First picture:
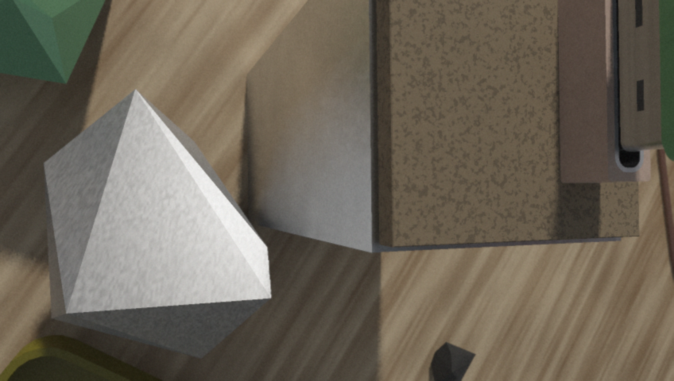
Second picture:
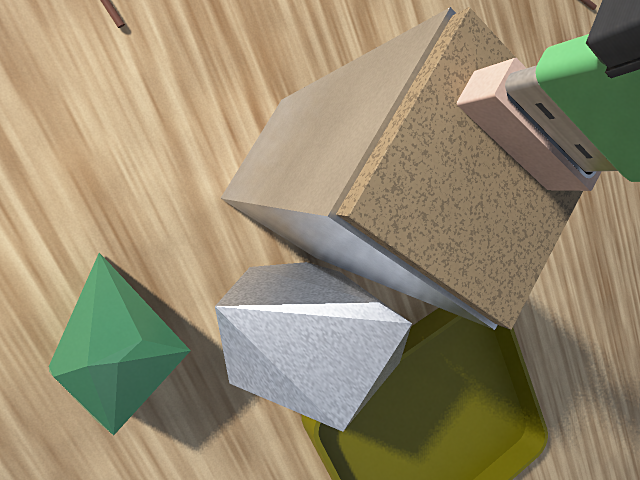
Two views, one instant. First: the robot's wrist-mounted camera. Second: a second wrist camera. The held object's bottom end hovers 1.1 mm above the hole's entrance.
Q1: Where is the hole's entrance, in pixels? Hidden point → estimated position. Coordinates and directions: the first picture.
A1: [628, 77]
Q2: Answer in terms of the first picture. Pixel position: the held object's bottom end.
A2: [628, 60]
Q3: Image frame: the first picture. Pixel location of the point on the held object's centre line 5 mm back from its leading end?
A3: [655, 52]
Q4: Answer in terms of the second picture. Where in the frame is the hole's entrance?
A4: [555, 128]
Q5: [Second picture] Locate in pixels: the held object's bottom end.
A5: [551, 125]
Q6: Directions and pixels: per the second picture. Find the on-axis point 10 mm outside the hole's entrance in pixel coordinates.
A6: [603, 122]
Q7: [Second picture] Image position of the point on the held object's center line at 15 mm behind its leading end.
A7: [629, 114]
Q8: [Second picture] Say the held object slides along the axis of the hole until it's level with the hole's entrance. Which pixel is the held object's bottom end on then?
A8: [546, 125]
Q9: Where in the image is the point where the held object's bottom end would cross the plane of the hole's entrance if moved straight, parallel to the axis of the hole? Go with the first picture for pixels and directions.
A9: [622, 62]
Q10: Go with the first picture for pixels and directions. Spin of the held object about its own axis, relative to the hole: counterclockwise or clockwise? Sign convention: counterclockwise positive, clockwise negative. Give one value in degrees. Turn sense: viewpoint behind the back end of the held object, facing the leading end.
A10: 0.0
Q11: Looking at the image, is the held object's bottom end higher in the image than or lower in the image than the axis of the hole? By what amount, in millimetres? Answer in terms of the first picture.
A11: Higher, 2.6 mm
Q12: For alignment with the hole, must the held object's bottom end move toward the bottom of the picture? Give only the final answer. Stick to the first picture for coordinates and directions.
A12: Yes
